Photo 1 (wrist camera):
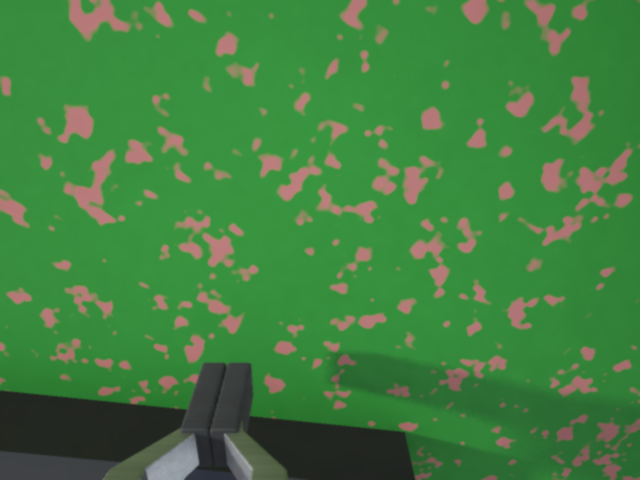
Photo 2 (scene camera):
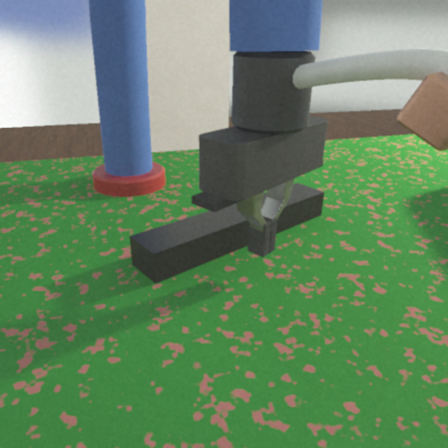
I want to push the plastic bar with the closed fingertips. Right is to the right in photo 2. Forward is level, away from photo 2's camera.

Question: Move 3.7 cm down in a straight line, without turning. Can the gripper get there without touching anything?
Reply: No.
